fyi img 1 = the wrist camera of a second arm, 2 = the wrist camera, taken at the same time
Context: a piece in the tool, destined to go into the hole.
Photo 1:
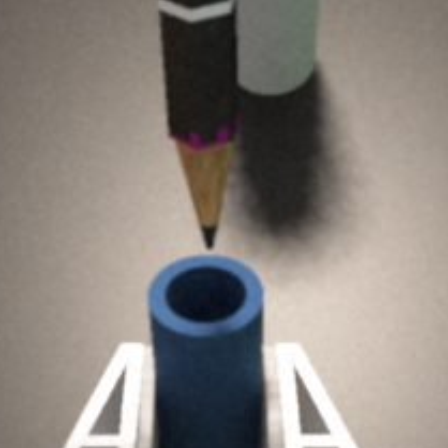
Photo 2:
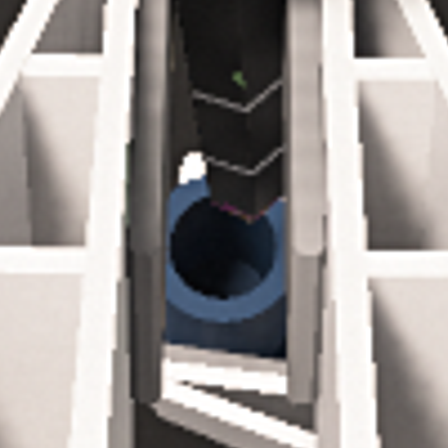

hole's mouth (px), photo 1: (205, 294)
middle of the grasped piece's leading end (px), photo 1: (209, 247)
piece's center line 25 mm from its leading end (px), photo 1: (199, 35)
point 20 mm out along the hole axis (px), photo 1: (201, 151)
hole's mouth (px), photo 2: (222, 246)
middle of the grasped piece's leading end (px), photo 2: (251, 218)
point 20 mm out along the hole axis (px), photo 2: (223, 187)
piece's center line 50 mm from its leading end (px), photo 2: (233, 37)
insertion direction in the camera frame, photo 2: [-0.02, 0.31, 0.95]
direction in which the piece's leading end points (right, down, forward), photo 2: [0.02, 0.30, 0.95]
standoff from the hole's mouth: 9 mm
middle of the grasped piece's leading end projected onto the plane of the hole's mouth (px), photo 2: (250, 243)
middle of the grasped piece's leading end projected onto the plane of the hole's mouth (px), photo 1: (211, 308)
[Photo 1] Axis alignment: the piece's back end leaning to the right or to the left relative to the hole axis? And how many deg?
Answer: left, 1 degree
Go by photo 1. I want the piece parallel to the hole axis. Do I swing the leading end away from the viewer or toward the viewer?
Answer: away
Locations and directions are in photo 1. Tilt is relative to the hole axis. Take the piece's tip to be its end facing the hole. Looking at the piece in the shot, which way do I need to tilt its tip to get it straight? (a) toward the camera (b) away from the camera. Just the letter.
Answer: b
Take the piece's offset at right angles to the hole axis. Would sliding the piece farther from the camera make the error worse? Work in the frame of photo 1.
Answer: No
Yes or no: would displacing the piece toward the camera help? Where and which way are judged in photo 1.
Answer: No
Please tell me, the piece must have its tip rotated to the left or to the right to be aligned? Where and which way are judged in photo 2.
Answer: To the left.
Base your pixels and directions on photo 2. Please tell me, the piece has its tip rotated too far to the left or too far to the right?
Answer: Too far to the right.
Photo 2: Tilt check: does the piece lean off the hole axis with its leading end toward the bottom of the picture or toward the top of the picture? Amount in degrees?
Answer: up, 1 degree
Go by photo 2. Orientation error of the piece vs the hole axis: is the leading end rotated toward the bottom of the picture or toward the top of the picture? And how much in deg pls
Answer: up, 1 degree
